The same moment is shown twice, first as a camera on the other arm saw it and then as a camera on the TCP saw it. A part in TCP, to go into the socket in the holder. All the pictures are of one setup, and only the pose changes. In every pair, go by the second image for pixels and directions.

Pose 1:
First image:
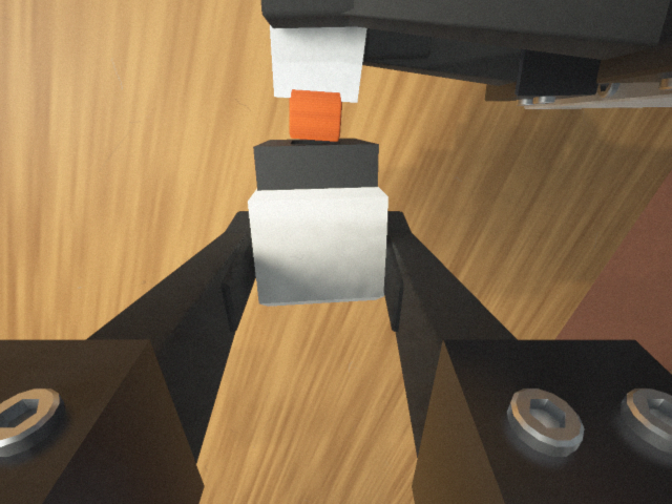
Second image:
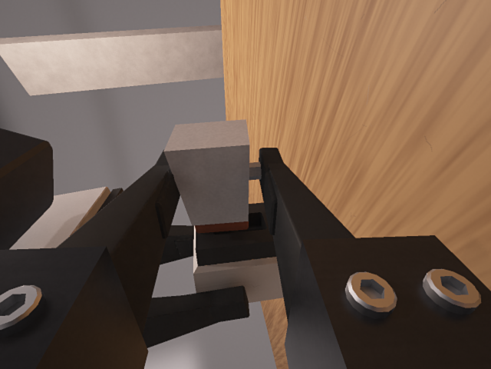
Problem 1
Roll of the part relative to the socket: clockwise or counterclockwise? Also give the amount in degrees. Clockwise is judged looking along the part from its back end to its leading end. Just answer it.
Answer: clockwise, 6°
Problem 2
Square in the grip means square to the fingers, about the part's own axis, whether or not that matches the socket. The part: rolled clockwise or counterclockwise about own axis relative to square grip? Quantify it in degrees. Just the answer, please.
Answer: 0°
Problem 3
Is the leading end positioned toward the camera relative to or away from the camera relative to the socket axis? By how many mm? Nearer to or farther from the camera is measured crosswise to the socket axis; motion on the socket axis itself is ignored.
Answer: toward, 1.0 mm
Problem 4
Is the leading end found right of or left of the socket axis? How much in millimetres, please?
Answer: left, 5.4 mm
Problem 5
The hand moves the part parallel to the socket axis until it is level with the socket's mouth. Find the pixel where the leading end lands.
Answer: (223, 225)
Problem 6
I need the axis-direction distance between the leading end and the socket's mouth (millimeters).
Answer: 1.4 mm

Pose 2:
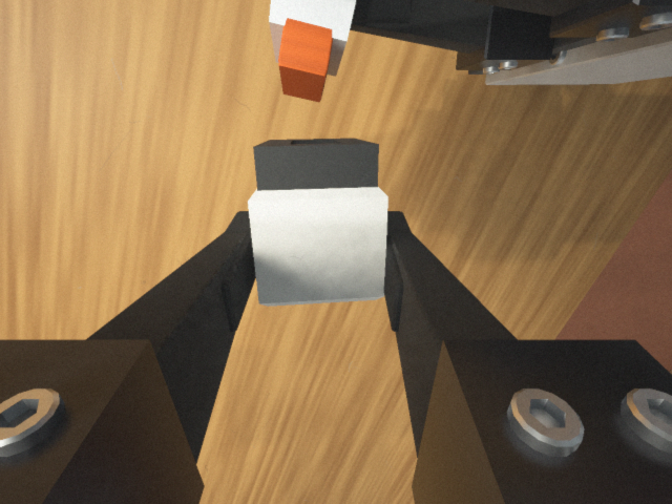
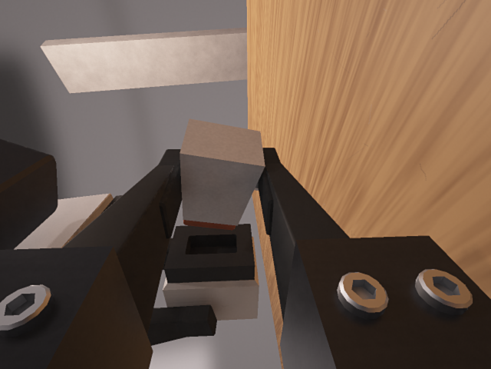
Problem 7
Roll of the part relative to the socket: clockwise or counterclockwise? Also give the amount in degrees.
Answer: 0°
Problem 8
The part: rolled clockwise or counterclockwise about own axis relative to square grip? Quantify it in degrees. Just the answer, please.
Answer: clockwise, 1°
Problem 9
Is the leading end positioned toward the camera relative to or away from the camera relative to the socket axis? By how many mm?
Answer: away, 1.9 mm
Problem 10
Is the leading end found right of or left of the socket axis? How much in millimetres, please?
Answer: right, 0.2 mm
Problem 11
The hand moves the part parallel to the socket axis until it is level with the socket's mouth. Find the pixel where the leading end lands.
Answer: (211, 239)
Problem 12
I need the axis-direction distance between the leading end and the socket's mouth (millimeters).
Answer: 10.0 mm
